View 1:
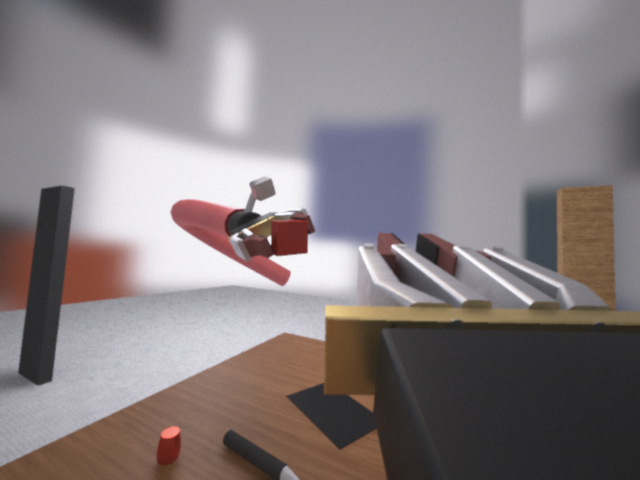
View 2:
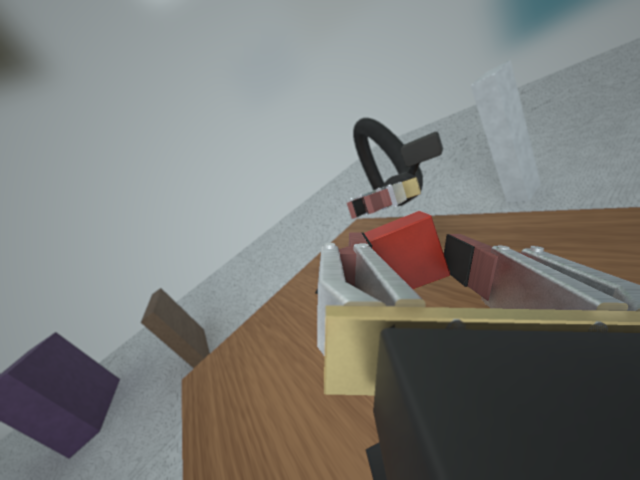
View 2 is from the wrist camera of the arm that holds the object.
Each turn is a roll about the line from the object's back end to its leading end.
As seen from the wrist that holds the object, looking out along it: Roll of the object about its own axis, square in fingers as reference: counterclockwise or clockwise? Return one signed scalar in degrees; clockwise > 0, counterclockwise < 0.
-24
